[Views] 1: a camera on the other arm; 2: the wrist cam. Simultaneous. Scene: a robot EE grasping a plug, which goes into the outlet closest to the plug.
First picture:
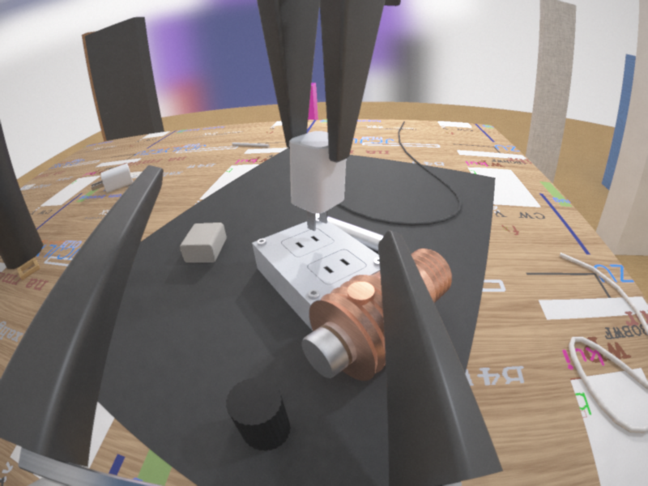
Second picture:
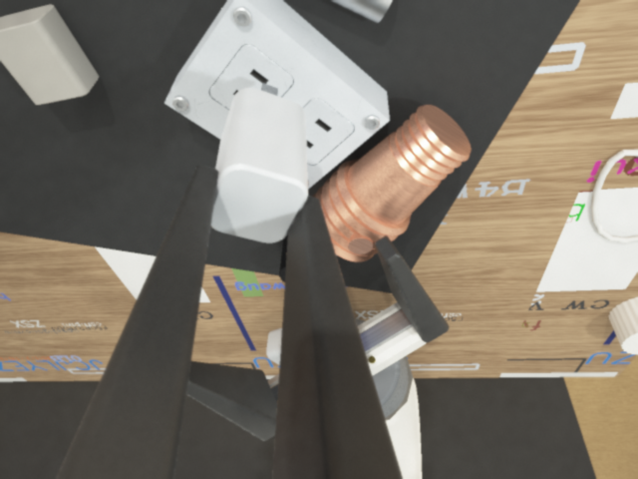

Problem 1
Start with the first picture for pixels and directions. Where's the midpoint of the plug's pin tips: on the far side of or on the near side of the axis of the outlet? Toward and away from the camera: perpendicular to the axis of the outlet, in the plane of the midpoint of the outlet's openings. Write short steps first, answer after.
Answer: The first picture: tip at (317, 226), outlet at (307, 241)
The second picture: tip at (264, 100), outlet at (250, 87)
Let g be the gap along the axis, d the offset away from the first picture's camera, and s the offset to the right in the first picture
s ≈ 8.0 mm
In the first picture it looks 10.0 mm out along the axis: 0.84 g + 0.55 d - 0.01 s = 10.0
In the second picture it looks 2.9 mm out along the axis: 0.54 g - 0.66 d - 0.53 s = 2.9
Solving: g = 12.4 mm, d = -0.7 mm
Answer: Near side

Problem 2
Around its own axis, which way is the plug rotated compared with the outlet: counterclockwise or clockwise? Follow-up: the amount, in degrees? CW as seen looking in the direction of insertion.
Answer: 18° counterclockwise

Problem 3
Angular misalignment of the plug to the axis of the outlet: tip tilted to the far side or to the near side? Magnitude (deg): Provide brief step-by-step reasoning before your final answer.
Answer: If it were straight, the plug would be seen about 59° from end-on
It's seen about 59° from end-on
Its rear end leans 59 - 59 = 0°
Answer: 0°

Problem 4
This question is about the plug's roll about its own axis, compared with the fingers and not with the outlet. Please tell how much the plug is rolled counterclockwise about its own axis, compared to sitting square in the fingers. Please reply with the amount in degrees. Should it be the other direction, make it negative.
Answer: 0
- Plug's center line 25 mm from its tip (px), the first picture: (317, 193)
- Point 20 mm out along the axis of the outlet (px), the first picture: (304, 217)
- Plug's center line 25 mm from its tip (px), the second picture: (261, 137)
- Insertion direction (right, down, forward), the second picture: [0.05, -0.76, 0.65]
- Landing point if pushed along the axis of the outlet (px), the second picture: (268, 83)
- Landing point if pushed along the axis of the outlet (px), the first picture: (318, 241)

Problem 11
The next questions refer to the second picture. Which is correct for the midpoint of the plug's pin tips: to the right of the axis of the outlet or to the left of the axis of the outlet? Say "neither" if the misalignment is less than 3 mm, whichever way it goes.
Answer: Right

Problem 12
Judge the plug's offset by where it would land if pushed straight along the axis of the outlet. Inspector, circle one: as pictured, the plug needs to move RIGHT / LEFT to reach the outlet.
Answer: Left
